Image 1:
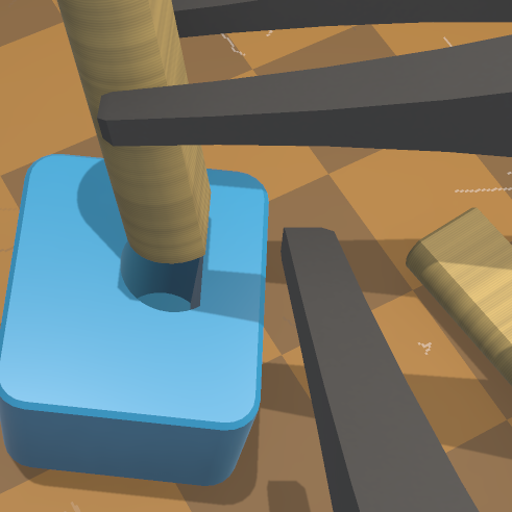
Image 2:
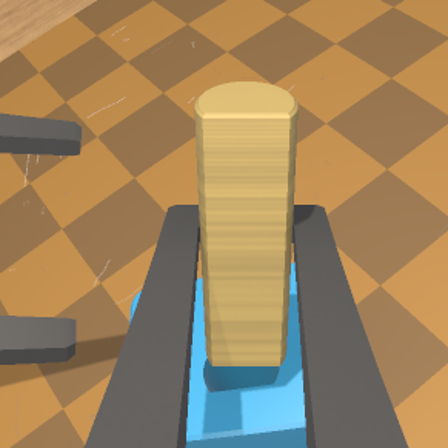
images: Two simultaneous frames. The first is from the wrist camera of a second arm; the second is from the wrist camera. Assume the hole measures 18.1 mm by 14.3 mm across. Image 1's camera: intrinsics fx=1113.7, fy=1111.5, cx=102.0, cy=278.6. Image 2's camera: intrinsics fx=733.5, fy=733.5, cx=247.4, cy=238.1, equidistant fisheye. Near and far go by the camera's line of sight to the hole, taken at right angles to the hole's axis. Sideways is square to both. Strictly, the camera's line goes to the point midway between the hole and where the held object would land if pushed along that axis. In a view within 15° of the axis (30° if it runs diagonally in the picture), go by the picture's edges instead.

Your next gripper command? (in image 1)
Tilt the held insert's tail end 16.1 deg right and 13.0 deg closer to the camera, pivoting on its bottom. Shift the held insert 3.1 mm closer to the camera. Then slide it straight in.
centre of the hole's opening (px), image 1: (172, 265)
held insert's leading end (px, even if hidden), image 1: (178, 227)
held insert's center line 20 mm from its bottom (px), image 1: (157, 137)
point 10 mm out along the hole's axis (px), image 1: (177, 236)
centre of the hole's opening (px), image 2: (241, 368)
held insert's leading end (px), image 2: (246, 351)
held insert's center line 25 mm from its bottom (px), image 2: (246, 262)
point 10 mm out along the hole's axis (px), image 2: (230, 347)
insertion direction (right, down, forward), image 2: [0.23, 0.59, 0.77]
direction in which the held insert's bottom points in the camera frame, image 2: [0.00, 0.80, 0.60]
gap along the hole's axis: 7.8 mm
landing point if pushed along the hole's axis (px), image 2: (254, 367)
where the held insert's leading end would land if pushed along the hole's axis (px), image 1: (175, 249)
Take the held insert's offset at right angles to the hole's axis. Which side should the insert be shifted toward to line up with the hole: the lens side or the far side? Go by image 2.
the far side
